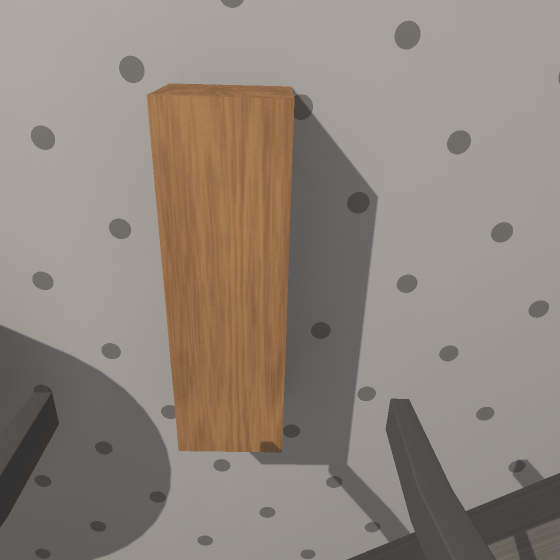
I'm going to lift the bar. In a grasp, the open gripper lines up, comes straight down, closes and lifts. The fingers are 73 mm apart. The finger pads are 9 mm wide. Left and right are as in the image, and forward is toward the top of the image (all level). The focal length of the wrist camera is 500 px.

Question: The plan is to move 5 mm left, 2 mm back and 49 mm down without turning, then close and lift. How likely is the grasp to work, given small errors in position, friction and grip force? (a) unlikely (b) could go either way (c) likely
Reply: b
